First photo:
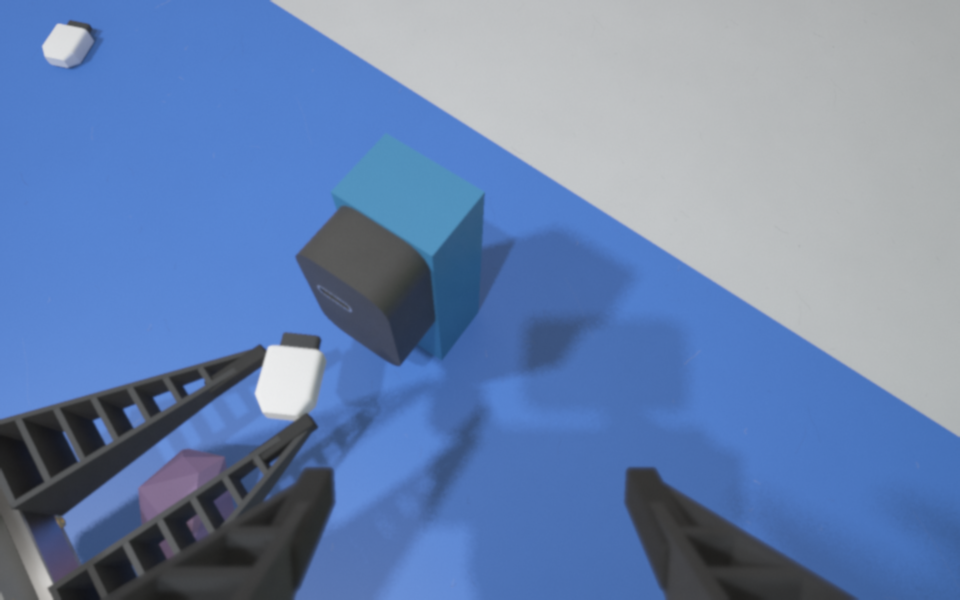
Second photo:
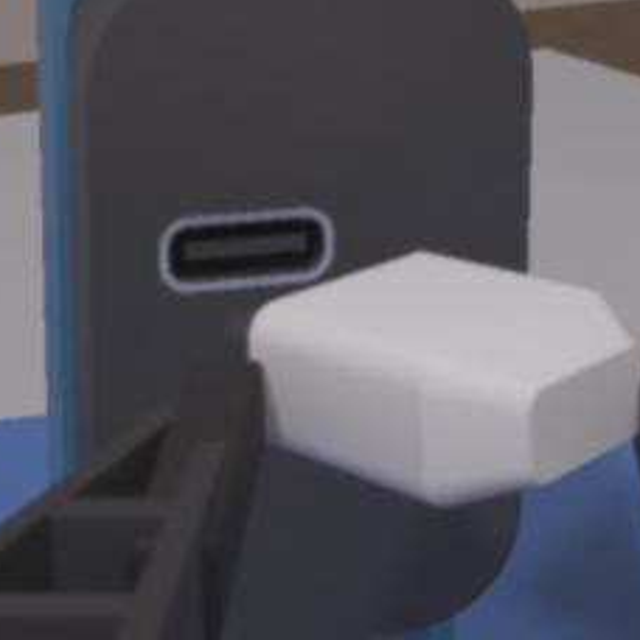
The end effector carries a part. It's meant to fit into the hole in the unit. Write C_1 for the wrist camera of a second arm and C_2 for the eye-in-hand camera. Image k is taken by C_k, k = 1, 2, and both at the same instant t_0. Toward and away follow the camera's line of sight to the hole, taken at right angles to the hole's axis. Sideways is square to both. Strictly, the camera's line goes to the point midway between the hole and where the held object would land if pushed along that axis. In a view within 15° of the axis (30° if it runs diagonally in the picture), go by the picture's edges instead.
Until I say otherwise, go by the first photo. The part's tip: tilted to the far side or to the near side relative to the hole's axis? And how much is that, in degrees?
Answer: Far side, 17°
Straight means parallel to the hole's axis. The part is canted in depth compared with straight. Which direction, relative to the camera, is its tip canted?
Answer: Away from the camera
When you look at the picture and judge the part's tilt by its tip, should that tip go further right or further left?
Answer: The tip should go further right.
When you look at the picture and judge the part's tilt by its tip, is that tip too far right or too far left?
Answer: The tip is too far left.
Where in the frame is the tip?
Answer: (302, 336)
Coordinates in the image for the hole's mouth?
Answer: (334, 298)
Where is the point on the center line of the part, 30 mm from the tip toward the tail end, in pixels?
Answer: (282, 413)
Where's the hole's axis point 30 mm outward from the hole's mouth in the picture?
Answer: (281, 360)
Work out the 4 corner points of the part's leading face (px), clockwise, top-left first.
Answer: (282, 331), (320, 335), (322, 341), (285, 337)
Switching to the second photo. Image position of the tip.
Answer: (289, 324)
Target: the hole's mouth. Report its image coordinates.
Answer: (247, 249)
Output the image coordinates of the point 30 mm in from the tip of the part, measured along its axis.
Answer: (575, 409)
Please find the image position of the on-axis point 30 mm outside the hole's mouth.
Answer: (321, 379)
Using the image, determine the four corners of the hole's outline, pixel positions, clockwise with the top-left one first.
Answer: (167, 227), (325, 214), (325, 271), (167, 286)
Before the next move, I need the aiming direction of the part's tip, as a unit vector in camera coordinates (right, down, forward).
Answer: [-0.72, -0.03, 0.69]
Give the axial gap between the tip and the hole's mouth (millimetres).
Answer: 18.6 mm
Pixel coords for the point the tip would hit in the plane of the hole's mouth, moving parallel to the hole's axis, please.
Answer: (248, 250)
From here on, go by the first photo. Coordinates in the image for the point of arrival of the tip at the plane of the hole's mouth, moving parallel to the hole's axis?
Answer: (334, 298)
